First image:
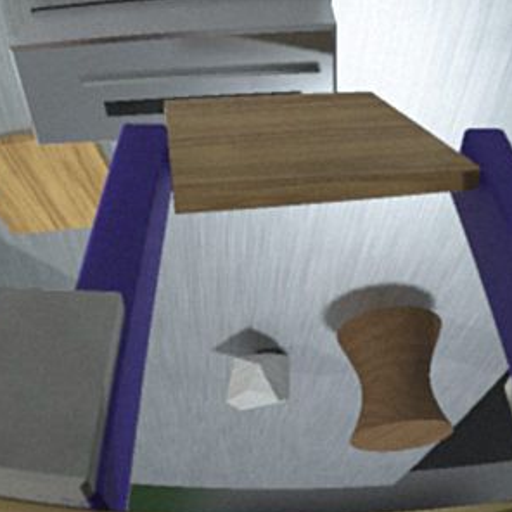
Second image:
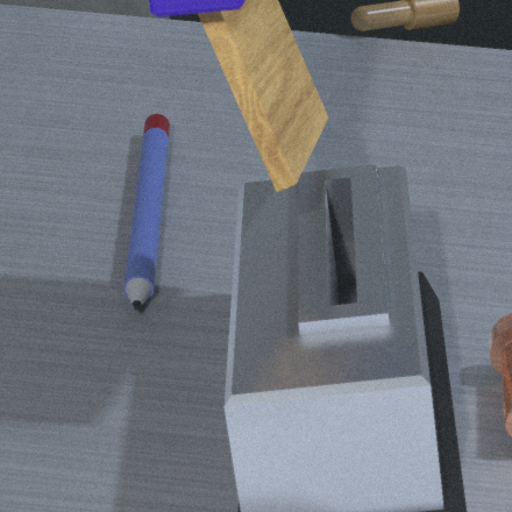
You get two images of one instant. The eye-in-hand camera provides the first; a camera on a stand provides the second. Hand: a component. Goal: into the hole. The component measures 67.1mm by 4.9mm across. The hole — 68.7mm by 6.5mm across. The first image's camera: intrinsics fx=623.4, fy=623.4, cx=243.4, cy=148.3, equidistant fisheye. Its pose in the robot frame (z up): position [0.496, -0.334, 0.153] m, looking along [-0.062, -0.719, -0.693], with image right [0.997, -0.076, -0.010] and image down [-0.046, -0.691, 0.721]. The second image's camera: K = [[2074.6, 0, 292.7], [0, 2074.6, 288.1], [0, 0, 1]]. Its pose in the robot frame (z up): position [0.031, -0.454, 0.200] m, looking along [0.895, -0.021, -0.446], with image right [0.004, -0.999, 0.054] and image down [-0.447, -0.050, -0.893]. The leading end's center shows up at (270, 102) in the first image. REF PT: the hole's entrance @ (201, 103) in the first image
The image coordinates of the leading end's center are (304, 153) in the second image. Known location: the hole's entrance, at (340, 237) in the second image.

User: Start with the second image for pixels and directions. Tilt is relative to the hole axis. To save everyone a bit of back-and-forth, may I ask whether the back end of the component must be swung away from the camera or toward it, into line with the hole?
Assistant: Toward
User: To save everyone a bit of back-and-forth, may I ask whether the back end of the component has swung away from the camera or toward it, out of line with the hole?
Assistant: Away
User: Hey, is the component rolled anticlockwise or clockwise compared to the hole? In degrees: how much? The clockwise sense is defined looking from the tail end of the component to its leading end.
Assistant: Clockwise, 4°
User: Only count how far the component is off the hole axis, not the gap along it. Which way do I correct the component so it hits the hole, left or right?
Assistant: right
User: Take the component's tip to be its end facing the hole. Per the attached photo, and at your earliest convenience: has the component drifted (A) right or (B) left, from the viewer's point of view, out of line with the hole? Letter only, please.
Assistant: B
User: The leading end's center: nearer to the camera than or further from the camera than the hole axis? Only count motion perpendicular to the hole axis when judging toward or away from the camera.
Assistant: Further
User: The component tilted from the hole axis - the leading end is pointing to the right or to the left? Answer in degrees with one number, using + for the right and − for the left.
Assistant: 16
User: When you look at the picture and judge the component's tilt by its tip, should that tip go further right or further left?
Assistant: The tip should go further left.
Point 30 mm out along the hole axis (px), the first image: (194, 156)
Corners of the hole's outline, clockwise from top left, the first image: (103, 101), (302, 90), (302, 107), (106, 117)
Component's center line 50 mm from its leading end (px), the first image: (309, 152)
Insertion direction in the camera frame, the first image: [0.02, -0.59, 0.81]
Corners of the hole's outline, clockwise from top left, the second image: (324, 180), (350, 177), (357, 302), (327, 306)
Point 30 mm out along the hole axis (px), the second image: (325, 118)
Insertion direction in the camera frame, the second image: [0.12, 0.89, 0.44]
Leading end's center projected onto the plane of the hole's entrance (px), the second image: (310, 199)
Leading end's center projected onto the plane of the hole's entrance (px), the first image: (270, 82)
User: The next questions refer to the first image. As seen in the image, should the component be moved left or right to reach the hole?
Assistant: Left
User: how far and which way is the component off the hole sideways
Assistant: 22.6 mm right
